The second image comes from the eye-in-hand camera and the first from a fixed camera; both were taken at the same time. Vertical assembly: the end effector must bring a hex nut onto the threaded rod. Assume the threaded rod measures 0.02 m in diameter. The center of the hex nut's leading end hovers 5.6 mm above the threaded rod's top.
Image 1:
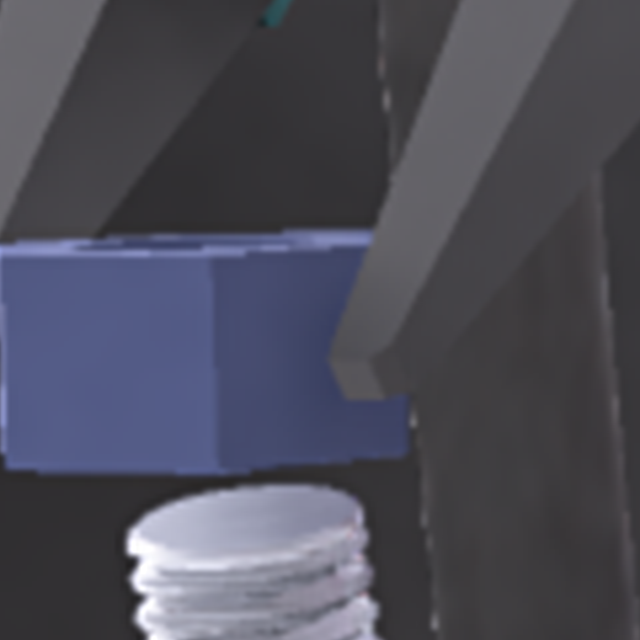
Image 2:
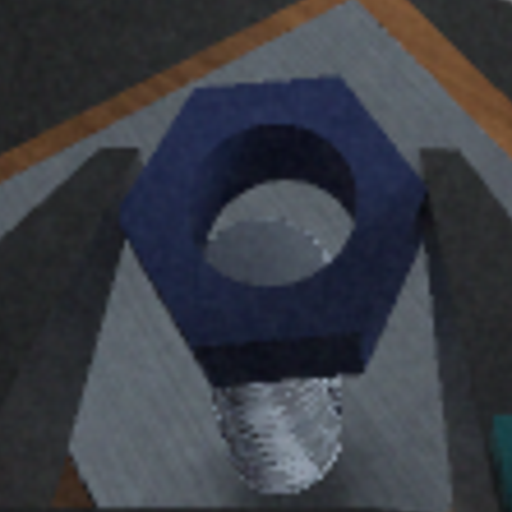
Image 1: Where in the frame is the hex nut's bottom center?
(200, 451)
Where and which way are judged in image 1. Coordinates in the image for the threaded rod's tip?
(245, 517)
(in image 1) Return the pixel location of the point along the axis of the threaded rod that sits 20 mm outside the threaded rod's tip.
(216, 279)
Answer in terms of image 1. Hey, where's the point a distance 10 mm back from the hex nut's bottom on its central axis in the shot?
(196, 329)
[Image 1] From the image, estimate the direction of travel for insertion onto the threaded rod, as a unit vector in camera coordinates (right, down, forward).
[0.11, 0.98, 0.19]
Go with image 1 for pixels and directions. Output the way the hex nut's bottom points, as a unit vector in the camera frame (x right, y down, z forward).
[0.03, 1.00, 0.04]
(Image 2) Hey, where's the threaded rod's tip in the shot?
(260, 277)
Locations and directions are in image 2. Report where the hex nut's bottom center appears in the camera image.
(282, 253)
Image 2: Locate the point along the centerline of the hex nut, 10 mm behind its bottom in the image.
(276, 223)
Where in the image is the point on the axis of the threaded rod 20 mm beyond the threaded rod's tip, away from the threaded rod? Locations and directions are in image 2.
(247, 192)
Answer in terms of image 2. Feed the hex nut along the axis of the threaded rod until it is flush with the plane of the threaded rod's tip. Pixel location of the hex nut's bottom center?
(285, 275)
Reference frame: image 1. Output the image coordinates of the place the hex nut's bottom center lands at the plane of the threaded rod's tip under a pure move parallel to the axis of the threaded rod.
(208, 516)
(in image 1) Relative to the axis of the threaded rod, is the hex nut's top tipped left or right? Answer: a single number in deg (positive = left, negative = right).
-5
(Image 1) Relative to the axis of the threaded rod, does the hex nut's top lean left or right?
Right
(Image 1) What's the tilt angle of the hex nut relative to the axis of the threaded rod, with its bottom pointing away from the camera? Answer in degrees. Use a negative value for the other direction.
-9
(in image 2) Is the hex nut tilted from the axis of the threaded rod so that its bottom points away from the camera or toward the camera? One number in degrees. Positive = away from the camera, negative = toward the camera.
10
